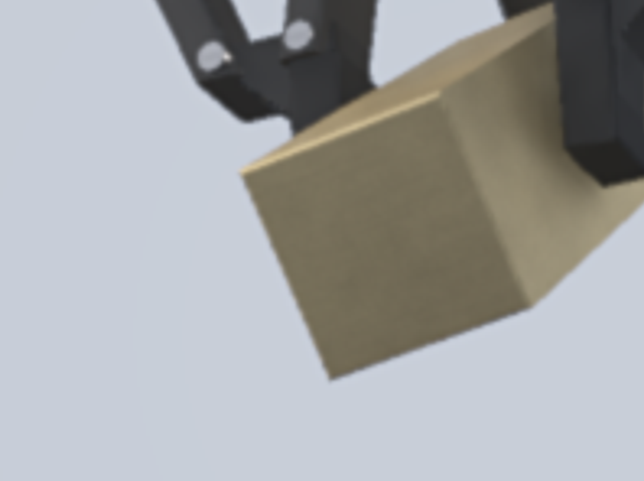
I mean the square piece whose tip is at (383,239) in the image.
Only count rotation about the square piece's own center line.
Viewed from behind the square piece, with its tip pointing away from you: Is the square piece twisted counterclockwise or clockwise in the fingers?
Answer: clockwise

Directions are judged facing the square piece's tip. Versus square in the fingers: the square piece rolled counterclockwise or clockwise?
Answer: counterclockwise

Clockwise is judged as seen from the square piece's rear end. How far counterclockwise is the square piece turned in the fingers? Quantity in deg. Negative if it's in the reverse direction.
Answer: -8

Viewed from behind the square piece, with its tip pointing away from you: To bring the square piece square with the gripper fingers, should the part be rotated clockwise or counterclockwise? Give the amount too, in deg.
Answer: counterclockwise, 8 degrees
